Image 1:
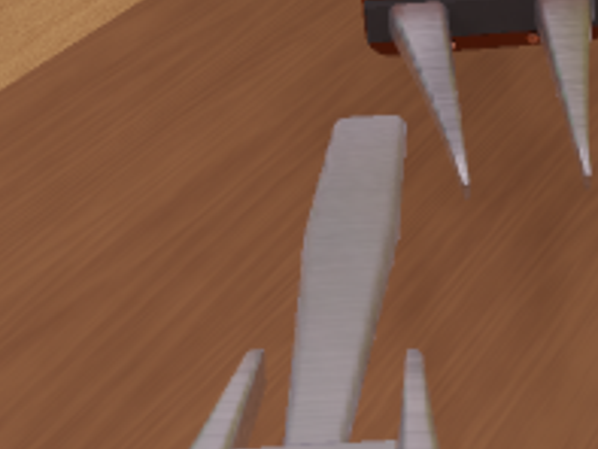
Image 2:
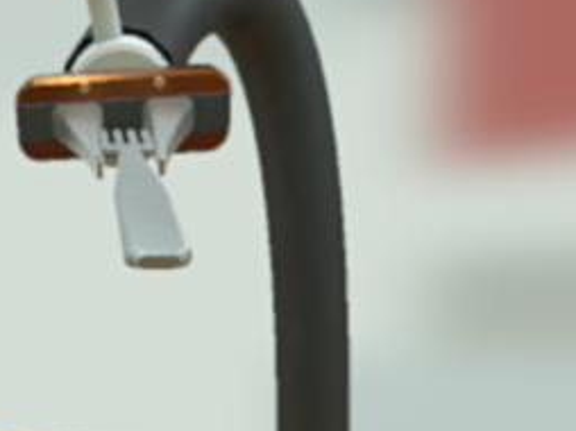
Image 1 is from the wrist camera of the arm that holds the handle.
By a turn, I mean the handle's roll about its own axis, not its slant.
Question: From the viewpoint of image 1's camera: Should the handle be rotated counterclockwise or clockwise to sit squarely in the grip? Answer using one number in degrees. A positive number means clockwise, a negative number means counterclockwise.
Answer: +3
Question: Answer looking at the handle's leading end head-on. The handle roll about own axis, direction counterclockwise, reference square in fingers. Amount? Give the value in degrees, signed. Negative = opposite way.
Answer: -3
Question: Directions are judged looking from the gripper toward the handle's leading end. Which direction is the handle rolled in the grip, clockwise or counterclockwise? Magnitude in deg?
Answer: Counterclockwise, 3 degrees
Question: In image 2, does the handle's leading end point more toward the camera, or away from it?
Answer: Toward
